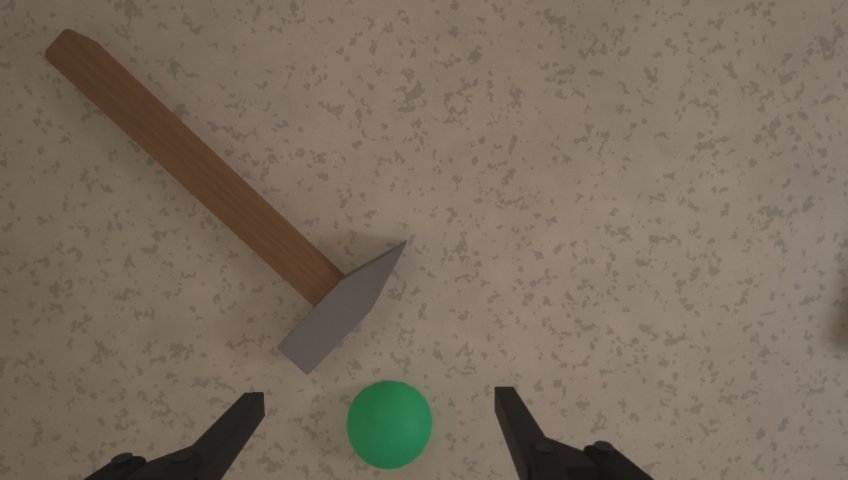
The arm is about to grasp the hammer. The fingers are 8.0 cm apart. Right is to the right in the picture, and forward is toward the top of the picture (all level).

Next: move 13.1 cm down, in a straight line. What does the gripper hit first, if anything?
The hammer

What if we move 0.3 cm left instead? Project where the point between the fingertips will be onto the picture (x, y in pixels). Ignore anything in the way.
[372, 401]

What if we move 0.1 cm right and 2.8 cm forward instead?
[380, 323]

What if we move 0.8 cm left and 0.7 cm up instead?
[354, 411]

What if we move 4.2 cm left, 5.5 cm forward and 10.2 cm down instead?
[319, 225]

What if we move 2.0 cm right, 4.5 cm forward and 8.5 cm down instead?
[430, 245]

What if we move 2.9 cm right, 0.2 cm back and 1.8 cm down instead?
[458, 385]
